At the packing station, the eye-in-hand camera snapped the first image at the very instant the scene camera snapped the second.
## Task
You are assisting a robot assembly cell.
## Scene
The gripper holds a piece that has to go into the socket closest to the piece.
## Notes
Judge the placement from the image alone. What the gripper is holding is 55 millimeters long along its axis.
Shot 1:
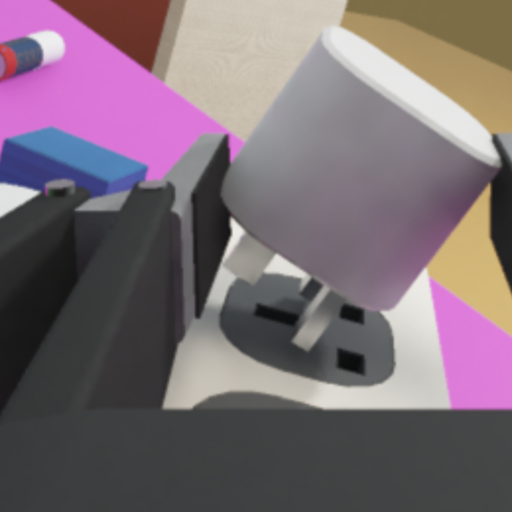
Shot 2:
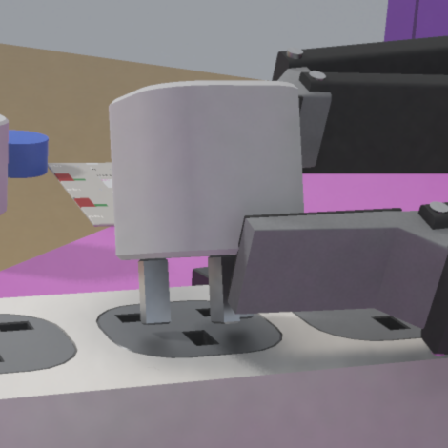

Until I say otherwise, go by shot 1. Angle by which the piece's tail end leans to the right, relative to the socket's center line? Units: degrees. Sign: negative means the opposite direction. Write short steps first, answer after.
Bottom at [266, 292]
50 mm back along its center line: [400, 108]
If it were straight, that would be at [331, 75]
The difference has a component of 75.5 px to the right
At about 4.82 px/mm, that's 75.5 / 4.82 = 15.7 mm
Its tail end leans asin(15.7 / 50) = 18° that way, so its bottom points to the left
So: 18
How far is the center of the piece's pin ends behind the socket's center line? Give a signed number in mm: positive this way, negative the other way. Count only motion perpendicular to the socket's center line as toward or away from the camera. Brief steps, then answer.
Shot 1: bottom at [266, 292], socket at [309, 324]
Shot 2: bottom at [212, 322], socket at [189, 327]
Let g be the gap along the axis, d the offset away from shot 1's camera, and s the offset to the right in shot 1
s ≈ -11.0 mm
In shot 1 it looks 3.5 mm out along the axis: 0.9 g + 0.44 d + 0.01 s = 3.5
In shot 2 it looks 5.6 mm across the axis (right is positive): -0.94 d - 0.34 s = 5.6
Solving: g = 5.0 mm, d = -2.0 mm
So: -2.0
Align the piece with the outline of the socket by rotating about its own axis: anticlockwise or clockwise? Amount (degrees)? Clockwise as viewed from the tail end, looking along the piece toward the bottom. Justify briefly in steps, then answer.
Across its bottom, its midline runs from [222, 263] to [310, 320]
Matched to the socket, that would run from [222, 263] to [310, 320]
So it's rolled about 0°
So: 0°
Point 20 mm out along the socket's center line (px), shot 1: [335, 241]
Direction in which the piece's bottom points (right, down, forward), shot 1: [-0.57, 0.81, 0.15]
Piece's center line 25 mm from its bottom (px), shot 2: [207, 218]
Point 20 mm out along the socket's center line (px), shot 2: [194, 250]
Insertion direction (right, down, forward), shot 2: [-0.06, 0.95, 0.29]
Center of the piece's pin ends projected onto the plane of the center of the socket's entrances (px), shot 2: [211, 342]
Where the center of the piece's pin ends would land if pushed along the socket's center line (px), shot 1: [260, 313]
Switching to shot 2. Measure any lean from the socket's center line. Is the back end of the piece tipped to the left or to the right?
left
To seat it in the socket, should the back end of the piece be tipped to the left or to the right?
right
